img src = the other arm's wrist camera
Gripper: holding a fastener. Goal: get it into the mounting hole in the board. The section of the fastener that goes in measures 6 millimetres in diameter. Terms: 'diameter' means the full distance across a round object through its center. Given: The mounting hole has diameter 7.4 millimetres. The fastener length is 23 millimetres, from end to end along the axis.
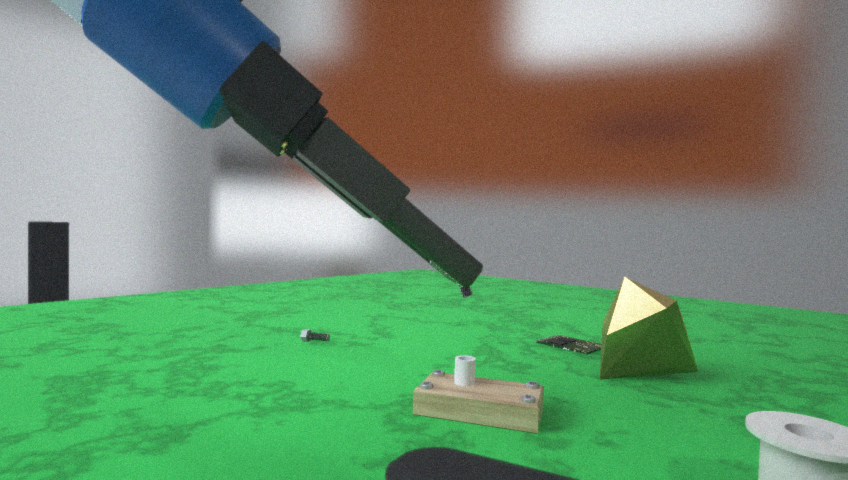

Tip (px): [467, 296]
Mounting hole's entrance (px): [465, 358]
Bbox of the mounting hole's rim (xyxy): [458, 356, 472, 360]
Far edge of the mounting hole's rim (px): [465, 356]
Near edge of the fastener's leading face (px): [467, 296]
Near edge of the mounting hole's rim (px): [465, 360]
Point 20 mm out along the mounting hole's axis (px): [466, 321]

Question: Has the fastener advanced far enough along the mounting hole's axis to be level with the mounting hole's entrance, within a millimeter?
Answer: No
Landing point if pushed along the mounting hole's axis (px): [466, 358]
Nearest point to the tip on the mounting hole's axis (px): [467, 296]

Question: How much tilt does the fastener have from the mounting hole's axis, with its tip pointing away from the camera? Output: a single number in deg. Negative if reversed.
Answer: -1

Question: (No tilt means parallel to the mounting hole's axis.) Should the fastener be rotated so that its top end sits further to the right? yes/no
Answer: yes

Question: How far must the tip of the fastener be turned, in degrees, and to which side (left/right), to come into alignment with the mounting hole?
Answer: 21 degrees, left
